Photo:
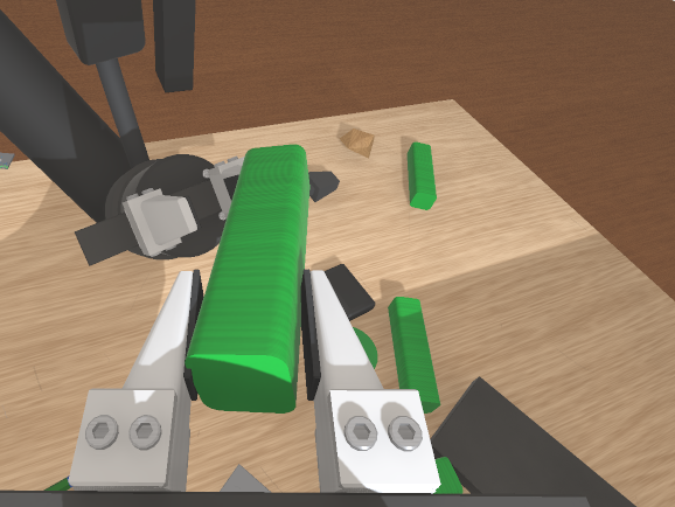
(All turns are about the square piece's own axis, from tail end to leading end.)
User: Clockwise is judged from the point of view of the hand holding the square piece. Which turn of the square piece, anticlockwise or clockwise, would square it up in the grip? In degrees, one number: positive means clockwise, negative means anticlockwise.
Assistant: +10.1
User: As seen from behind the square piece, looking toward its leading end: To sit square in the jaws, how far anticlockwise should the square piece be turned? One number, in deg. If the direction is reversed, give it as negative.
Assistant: -10.1
